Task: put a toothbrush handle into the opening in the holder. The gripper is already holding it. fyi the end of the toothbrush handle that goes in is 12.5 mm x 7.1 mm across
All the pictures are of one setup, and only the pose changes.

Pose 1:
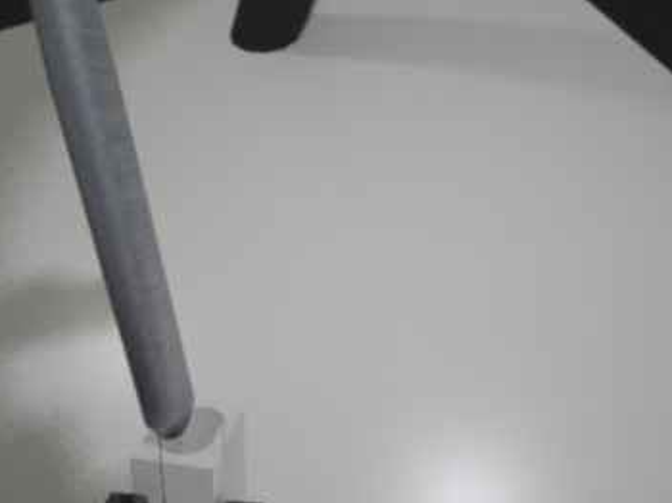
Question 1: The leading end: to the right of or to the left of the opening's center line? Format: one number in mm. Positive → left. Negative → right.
2.9
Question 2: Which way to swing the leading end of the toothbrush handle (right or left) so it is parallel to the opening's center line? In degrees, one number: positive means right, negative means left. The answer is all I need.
-9
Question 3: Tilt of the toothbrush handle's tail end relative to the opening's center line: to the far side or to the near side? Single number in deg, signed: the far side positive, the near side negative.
4
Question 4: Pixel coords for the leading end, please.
(175, 427)

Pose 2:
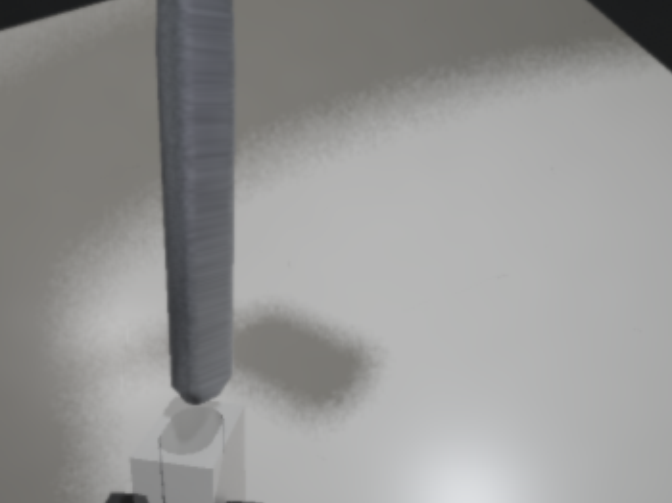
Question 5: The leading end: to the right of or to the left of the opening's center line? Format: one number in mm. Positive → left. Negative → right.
-2.3
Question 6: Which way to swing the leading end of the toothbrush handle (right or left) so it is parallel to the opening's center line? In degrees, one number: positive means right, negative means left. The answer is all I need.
1
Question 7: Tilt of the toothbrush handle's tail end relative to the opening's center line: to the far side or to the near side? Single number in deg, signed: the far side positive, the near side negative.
-2
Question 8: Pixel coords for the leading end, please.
(202, 395)

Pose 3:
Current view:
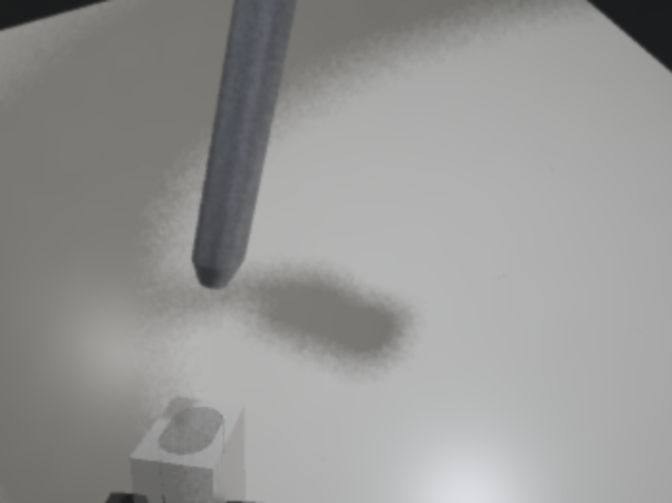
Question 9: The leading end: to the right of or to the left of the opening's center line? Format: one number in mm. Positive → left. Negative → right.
-4.8
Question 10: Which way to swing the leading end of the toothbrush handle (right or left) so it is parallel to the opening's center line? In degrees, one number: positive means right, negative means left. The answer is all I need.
11
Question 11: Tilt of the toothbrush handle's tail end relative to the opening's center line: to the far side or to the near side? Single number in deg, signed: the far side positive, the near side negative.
0
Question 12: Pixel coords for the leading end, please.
(215, 281)

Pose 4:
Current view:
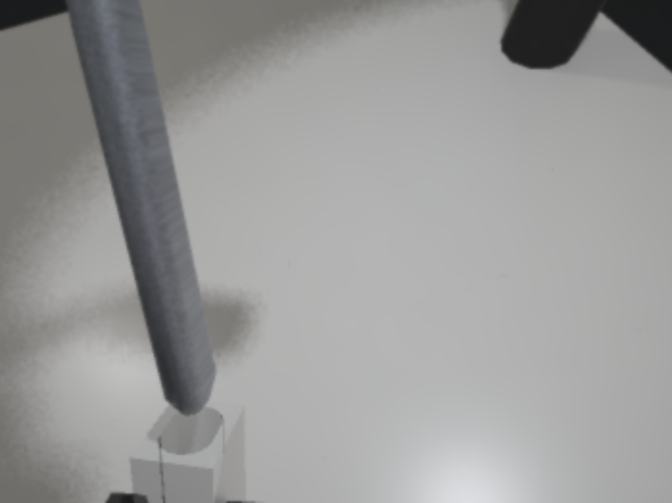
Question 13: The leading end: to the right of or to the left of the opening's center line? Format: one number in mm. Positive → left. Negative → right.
-0.8
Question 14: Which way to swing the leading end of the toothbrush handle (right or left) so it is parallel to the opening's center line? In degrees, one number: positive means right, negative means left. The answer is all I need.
-9
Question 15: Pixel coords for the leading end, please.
(195, 403)

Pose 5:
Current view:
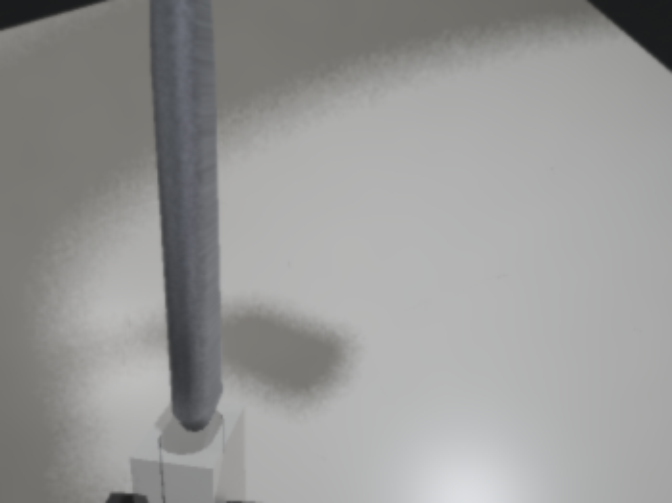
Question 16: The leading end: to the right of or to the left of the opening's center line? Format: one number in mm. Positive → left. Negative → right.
-1.3
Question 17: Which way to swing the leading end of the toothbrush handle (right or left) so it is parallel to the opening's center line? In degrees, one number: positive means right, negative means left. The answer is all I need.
0
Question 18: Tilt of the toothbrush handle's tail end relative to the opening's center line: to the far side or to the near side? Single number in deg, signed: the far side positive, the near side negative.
0
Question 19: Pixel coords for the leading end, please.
(198, 419)

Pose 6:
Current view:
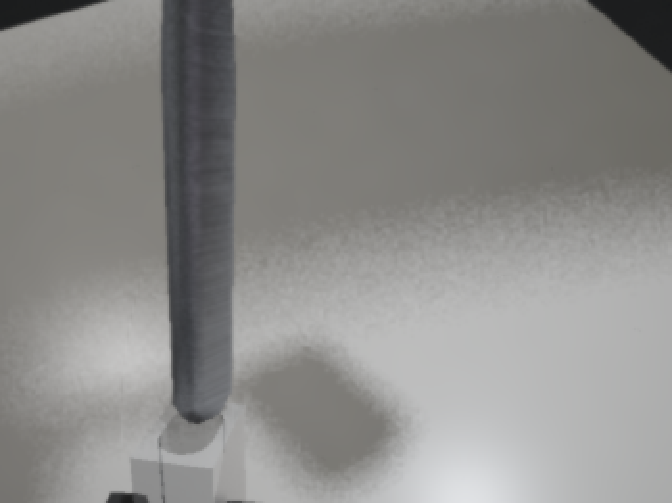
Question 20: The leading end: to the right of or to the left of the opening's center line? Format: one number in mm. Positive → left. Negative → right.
-2.2
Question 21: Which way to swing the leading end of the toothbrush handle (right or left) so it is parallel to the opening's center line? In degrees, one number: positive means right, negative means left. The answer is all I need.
1
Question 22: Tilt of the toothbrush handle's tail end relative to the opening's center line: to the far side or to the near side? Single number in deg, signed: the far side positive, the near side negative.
1
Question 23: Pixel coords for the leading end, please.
(203, 414)

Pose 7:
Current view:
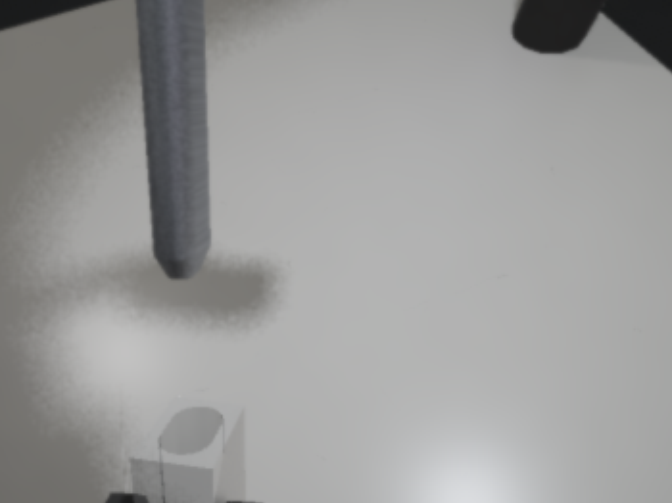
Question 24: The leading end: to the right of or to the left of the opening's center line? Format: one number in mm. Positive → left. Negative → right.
0.0
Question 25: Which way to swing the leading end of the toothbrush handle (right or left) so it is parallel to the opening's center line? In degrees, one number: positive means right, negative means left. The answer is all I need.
0
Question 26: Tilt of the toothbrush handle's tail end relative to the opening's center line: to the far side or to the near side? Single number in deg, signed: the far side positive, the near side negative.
0
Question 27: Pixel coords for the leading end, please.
(184, 272)
